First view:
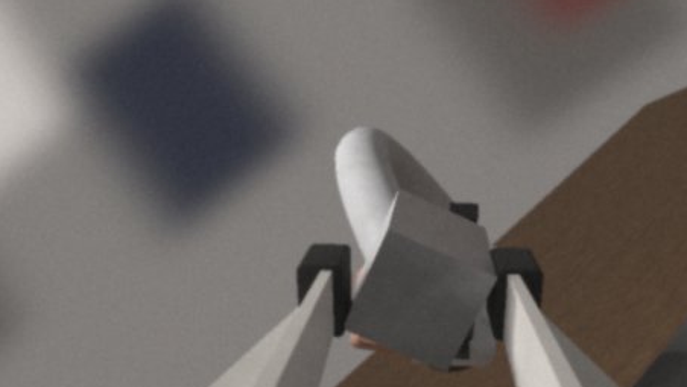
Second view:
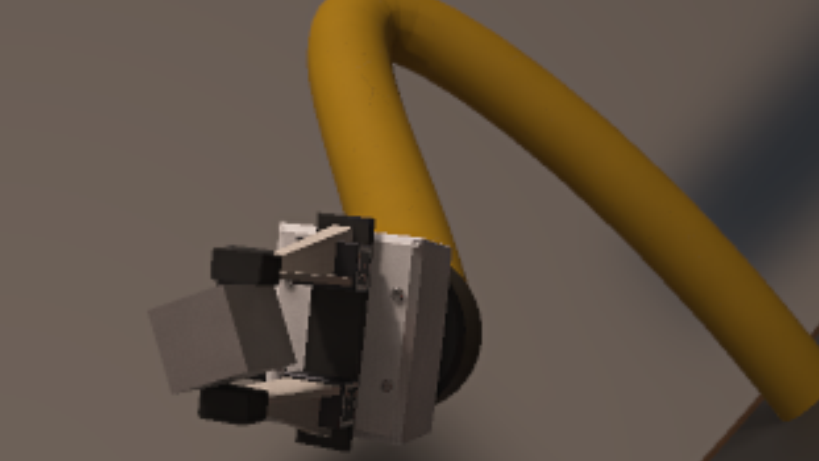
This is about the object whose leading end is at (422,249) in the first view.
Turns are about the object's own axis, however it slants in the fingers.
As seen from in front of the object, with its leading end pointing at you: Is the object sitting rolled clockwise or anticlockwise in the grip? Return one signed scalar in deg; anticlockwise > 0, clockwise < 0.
23
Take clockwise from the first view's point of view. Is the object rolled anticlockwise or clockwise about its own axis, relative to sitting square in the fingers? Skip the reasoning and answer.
Clockwise
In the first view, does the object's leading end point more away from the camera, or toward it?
Away
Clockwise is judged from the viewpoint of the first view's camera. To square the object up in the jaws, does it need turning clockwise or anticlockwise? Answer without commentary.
Anticlockwise
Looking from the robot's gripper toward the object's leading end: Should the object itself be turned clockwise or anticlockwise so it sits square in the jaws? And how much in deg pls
Anticlockwise, 23°
